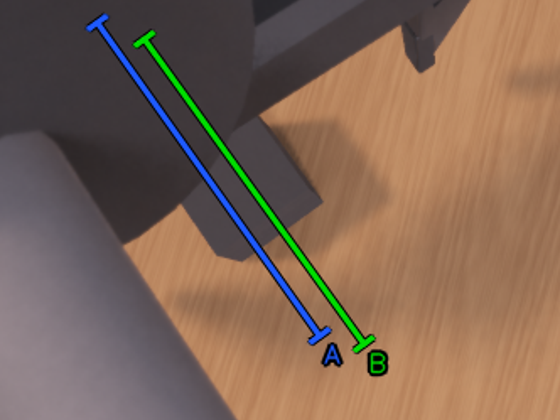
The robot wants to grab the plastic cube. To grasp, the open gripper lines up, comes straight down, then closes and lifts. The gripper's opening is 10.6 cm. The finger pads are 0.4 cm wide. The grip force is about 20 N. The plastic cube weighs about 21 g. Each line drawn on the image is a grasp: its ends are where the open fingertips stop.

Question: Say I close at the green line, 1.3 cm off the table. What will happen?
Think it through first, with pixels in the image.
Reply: Open fingertips: (144, 39) and (363, 343)
Way in: clear.
The fingers overlap it by 1.5 cm from their tips.
Width at the pads: 2.7 cm
Once gripped, the pads press on it head-on.
Weight: about 21 g
Center of mass: (244, 185), 0.1 cm horizontally from the middle of where it's gripped
The pads can hold that.
Answer: It's held firmly, and lifts cleanly.
